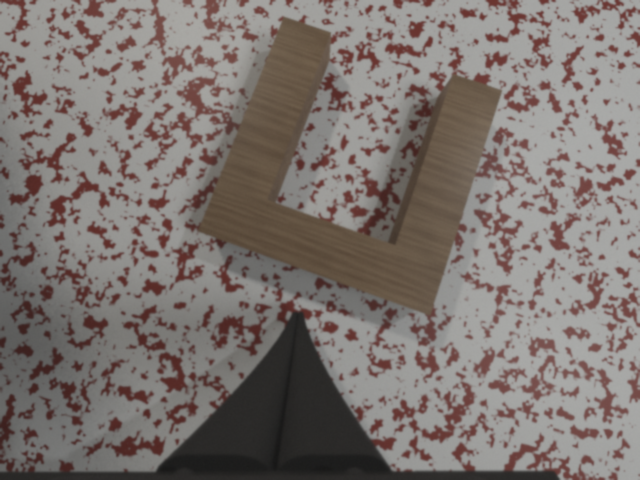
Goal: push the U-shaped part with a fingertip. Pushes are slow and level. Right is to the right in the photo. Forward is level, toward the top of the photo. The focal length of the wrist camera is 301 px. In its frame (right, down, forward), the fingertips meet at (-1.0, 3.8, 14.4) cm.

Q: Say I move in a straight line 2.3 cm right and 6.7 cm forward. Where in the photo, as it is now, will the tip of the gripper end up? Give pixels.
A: (345, 181)

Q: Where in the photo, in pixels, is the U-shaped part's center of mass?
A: (345, 183)

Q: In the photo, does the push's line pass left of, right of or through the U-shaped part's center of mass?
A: Through it

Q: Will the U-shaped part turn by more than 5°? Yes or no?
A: No
